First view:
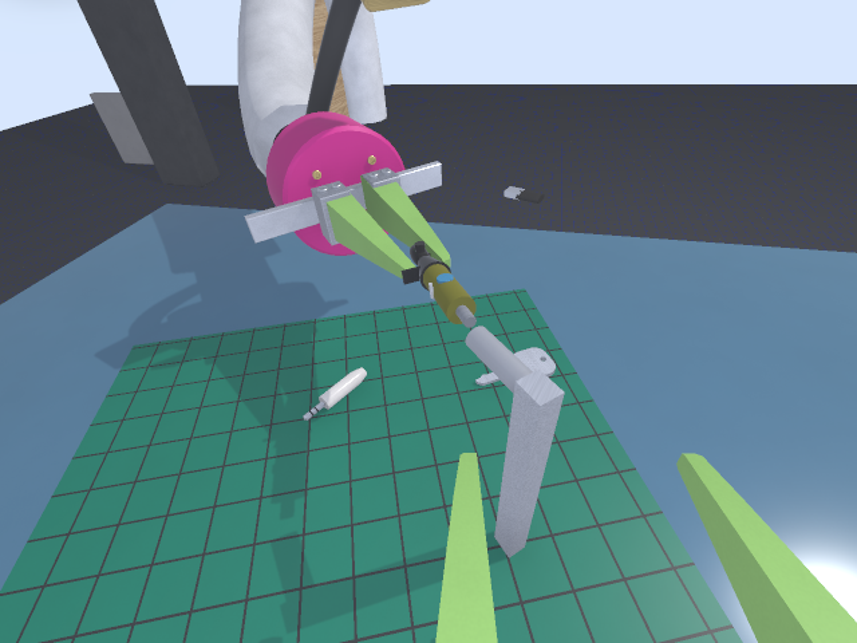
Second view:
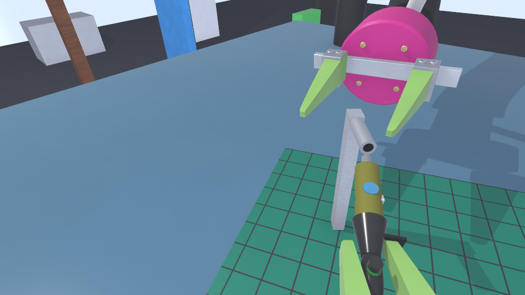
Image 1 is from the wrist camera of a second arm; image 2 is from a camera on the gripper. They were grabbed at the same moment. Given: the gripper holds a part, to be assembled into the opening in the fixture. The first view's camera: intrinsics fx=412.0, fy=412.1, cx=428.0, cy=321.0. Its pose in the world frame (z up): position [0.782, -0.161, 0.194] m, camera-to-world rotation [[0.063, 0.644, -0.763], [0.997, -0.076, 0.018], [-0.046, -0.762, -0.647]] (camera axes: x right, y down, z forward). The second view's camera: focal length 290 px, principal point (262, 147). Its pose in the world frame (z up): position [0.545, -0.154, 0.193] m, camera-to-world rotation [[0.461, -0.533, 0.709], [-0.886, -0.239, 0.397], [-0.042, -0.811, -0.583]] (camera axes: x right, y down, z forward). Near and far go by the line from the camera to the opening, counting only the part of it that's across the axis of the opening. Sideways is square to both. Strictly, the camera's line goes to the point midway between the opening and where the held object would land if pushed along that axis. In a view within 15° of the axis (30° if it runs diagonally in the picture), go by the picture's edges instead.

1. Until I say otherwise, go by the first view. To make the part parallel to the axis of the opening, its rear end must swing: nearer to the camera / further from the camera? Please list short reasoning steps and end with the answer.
Tip at (470, 322)
50 mm back along its center line: (428, 266)
If it were straight, that would be at (404, 259)
The difference has a component of 19.6 px further from the camera
At about 1.72 px/mm, that's 19.6 / 1.72 = 11.4 mm
Its rear end leans asin(11.4 / 50) = 13° that way, so its tip points nearer to the camera
So: nearer
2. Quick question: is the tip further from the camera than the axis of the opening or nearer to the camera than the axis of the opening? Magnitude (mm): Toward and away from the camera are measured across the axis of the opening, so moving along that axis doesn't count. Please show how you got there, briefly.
The first view: tip at (470, 322), opening at (476, 336)
The second view: tip at (366, 157), opening at (368, 147)
Let g be the gap along the axis, d the offset away from the first view's camera, and s the offset downward in the first view
s ≈ -2.2 mm
In the first view it looks 4.9 mm out along the axis: 0.81 g - 0.59 d - 0.01 s = 4.9
In the second view it looks -2.8 mm across the axis (right is positive): -0.89 d + 0.46 s = -2.8
Solving: g = 7.5 mm, d = 2.0 mm
So: 2.0 mm further
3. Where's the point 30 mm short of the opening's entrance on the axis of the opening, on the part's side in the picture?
(430, 292)
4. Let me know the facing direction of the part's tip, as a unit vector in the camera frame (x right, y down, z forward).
[0.30, 0.50, -0.81]
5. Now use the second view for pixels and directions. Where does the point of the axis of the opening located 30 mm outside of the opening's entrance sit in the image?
(386, 186)
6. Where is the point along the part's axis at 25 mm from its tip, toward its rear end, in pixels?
(368, 195)
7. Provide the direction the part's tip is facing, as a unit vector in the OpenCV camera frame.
[0.22, -0.68, 0.70]
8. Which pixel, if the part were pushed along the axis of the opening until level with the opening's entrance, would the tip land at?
(362, 148)
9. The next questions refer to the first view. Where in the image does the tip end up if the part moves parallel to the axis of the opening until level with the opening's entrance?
(483, 334)
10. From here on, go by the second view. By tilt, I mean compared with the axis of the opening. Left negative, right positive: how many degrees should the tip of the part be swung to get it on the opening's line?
-14°
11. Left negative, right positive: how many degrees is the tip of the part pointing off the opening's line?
14°
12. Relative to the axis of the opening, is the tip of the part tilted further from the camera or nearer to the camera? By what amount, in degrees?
1° nearer
